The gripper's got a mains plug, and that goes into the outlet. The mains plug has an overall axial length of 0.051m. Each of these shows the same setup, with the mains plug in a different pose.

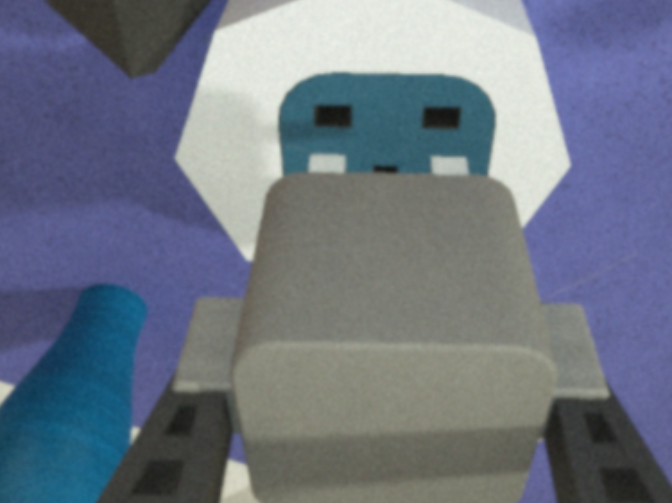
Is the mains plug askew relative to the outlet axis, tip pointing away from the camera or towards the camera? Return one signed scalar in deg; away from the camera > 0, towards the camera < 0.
0.0
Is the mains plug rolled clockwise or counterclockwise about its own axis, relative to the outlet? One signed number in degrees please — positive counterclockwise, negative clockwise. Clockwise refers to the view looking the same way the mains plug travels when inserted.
0.0

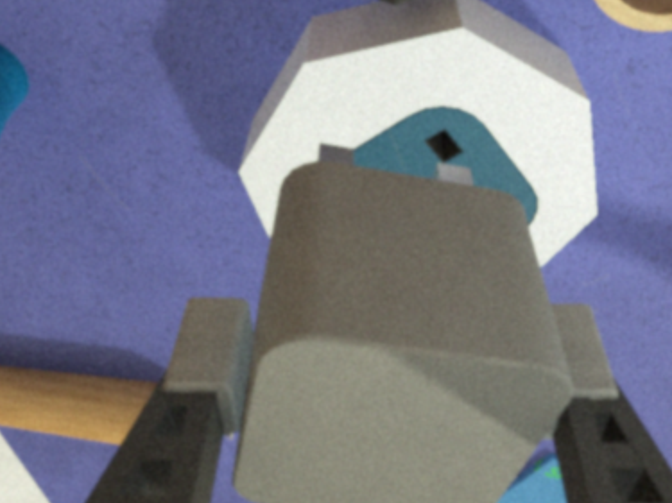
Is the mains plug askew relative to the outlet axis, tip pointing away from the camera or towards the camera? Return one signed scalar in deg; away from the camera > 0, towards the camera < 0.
-1.1
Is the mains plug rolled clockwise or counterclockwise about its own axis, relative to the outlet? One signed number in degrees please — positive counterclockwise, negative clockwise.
40.5

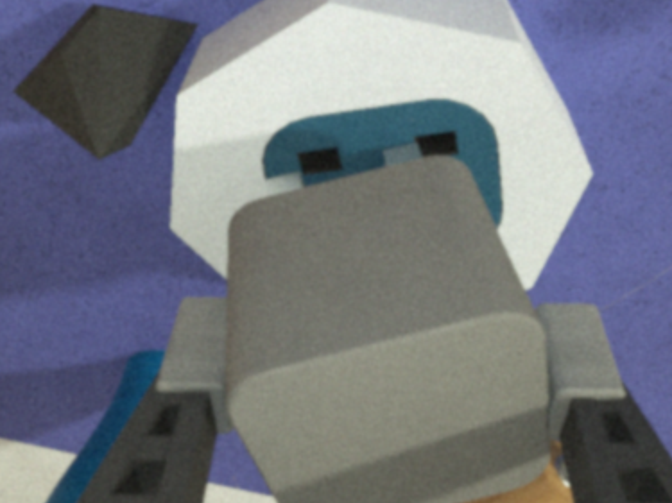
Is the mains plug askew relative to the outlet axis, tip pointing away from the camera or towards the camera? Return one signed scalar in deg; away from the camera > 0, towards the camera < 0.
1.3
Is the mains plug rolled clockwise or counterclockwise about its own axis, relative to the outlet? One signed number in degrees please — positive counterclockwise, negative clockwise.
0.5

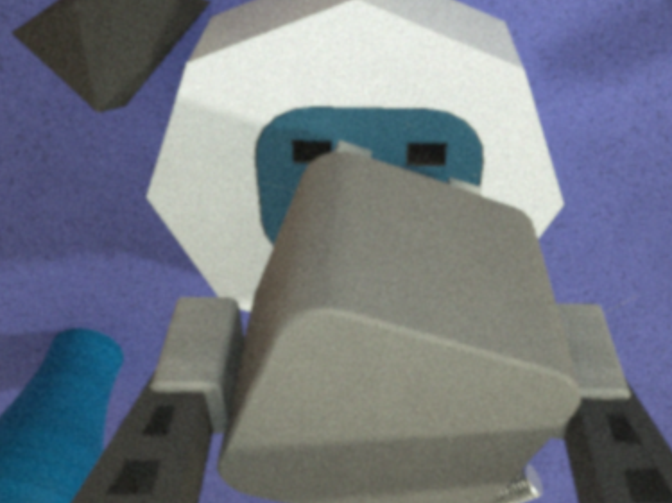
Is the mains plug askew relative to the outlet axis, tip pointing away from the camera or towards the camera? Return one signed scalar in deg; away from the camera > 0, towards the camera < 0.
-0.7
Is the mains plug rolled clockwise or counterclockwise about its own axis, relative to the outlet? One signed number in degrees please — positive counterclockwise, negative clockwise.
-20.4

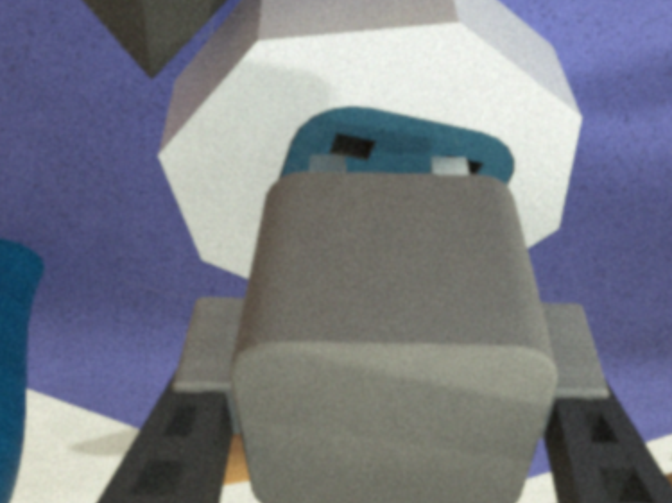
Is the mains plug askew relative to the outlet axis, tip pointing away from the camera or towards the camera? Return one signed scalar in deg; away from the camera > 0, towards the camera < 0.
8.7
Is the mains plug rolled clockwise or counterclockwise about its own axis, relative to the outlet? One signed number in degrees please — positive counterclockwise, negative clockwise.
17.4

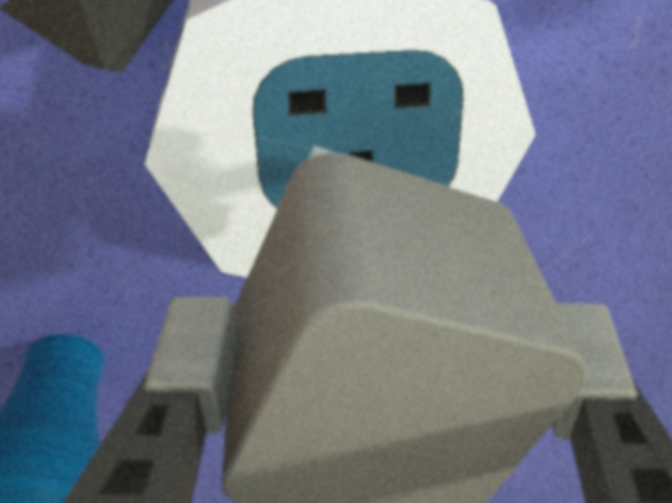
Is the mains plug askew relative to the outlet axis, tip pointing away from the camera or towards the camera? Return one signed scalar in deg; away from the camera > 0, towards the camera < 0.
-1.5
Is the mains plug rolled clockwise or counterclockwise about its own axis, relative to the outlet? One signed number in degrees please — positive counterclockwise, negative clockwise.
-23.2
